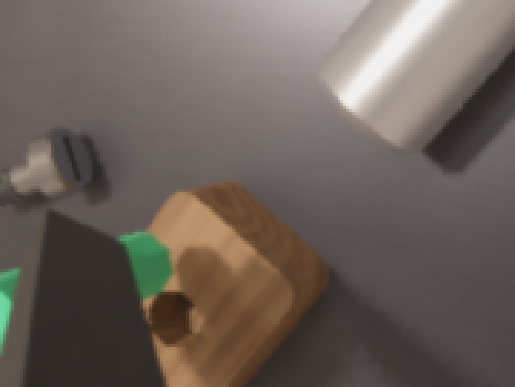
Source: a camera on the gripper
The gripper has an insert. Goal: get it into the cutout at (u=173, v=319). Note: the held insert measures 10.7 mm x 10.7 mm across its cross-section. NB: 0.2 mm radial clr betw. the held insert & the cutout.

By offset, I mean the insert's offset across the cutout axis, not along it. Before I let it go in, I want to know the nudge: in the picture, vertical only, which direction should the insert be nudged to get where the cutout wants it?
Down

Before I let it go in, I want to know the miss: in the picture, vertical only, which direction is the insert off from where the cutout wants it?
Up

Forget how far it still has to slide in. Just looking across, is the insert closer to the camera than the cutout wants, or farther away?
closer

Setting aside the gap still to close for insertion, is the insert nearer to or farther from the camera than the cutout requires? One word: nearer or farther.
nearer

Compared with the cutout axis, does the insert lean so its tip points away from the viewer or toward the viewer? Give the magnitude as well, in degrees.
1 degree toward
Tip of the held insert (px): [145, 263]
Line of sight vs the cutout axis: 33 degrees
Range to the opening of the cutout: 16.6 cm
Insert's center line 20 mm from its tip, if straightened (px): [78, 288]
